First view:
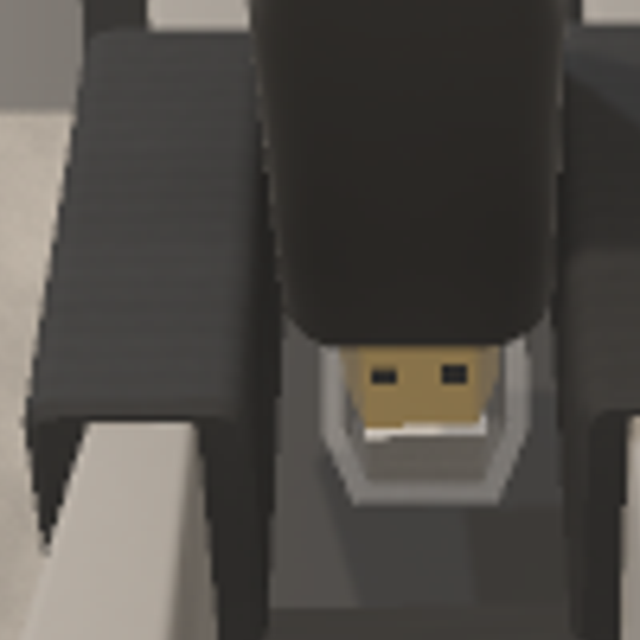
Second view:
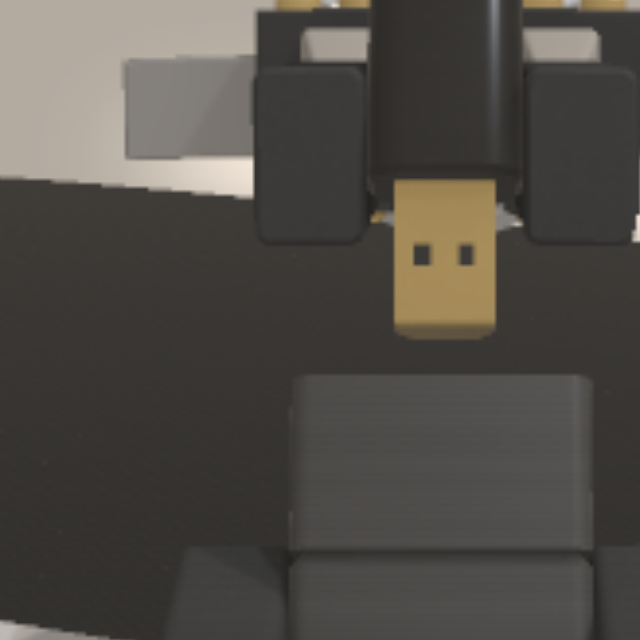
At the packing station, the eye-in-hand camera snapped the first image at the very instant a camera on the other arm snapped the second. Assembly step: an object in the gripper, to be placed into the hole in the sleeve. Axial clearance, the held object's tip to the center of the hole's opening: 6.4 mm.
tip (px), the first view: (420, 366)
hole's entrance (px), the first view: (425, 411)
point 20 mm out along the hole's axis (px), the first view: (420, 262)
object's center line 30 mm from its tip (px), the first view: (409, 19)
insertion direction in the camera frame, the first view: [0.03, 0.43, 0.90]
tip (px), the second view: (444, 332)
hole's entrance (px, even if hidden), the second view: (442, 409)
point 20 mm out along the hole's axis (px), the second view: (442, 177)
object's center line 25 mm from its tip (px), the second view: (445, 40)
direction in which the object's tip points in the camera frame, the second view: [0.00, 1.00, 0.00]
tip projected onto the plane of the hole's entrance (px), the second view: (444, 409)
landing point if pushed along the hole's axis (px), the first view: (421, 409)
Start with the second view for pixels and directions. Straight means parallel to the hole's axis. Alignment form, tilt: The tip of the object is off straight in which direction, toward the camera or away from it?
The tip is off straight by 7° away from the camera.
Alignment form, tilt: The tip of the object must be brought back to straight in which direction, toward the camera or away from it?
The tip must be brought back 7° toward the camera.
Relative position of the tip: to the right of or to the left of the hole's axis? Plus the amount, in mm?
0 mm
